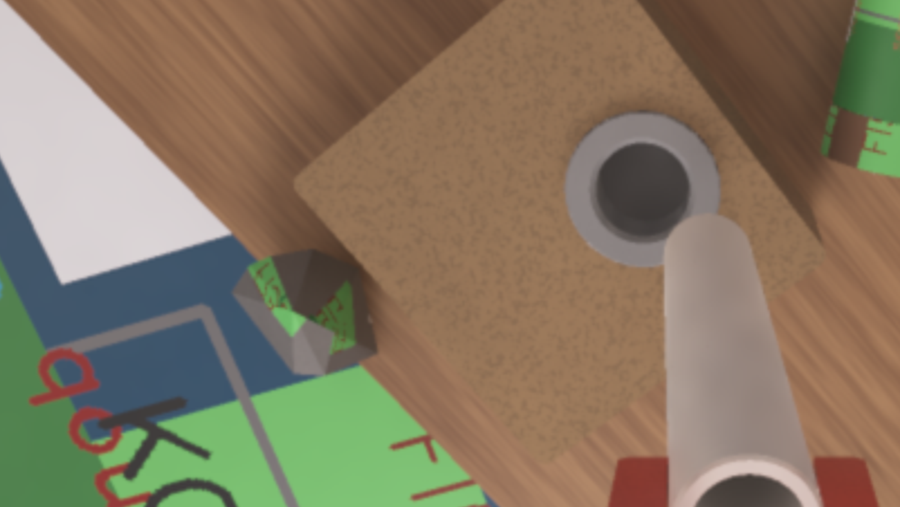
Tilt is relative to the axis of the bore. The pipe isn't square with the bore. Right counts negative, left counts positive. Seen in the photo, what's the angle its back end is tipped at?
-2°
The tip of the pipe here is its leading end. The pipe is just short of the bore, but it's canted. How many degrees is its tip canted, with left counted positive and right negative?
+2°
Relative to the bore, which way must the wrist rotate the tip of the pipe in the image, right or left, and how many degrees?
Right, 2 degrees
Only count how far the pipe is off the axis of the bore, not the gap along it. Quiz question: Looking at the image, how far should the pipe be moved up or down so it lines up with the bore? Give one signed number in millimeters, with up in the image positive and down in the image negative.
+9.6 mm
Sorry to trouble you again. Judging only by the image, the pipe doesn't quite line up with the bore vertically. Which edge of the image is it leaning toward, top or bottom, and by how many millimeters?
Bottom, 9.6 mm
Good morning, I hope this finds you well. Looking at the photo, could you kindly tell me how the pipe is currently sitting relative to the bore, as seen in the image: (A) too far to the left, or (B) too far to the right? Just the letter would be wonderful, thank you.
B
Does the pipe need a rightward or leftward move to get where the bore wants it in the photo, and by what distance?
Leftward, 14.3 mm
